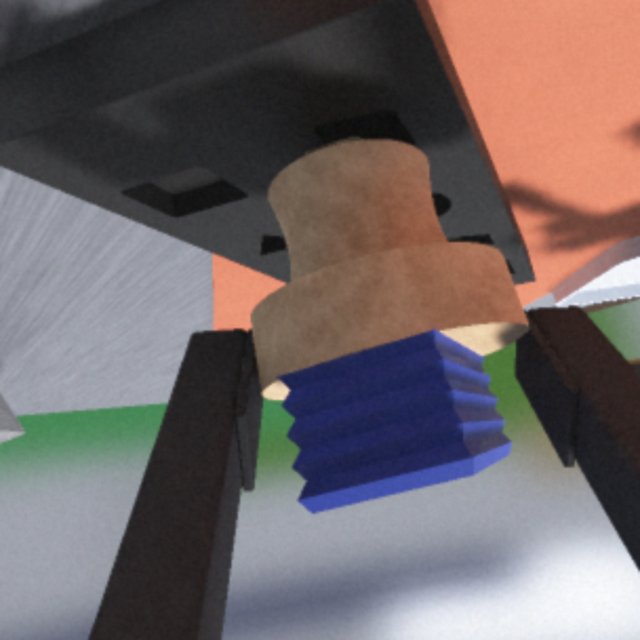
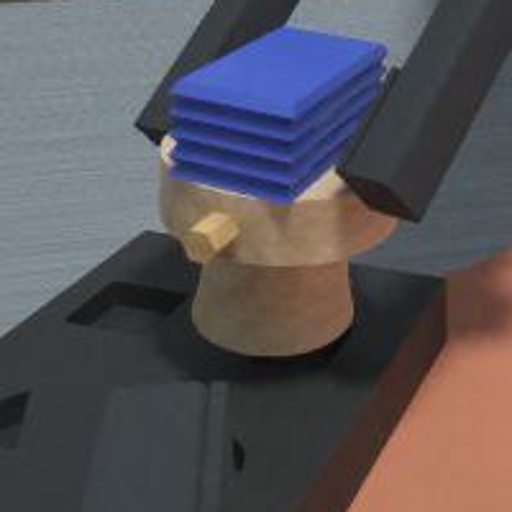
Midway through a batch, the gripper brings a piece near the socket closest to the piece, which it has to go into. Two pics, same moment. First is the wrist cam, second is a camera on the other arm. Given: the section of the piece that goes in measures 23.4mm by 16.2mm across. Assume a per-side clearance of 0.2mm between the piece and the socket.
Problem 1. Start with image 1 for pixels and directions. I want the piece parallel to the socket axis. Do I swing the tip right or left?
right
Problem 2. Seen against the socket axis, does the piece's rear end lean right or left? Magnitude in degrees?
right, 5.1 degrees
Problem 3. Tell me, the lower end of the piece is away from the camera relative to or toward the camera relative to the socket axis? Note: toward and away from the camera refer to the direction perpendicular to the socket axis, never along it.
away
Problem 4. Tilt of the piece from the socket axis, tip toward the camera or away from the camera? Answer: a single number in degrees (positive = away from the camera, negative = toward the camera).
1.6
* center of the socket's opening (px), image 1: (368, 139)
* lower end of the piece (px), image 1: (343, 158)
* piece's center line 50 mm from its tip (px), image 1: (407, 401)
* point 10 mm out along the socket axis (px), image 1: (376, 183)
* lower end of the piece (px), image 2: (271, 334)
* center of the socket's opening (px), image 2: (304, 341)
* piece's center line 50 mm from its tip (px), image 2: (284, 119)
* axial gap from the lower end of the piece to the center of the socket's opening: 1.5 mm
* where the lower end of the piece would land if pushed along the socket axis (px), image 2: (272, 340)
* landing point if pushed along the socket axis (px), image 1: (342, 152)
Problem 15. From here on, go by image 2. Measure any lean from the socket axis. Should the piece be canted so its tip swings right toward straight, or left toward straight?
Right
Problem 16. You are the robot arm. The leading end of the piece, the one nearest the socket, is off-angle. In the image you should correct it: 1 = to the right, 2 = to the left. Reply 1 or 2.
1
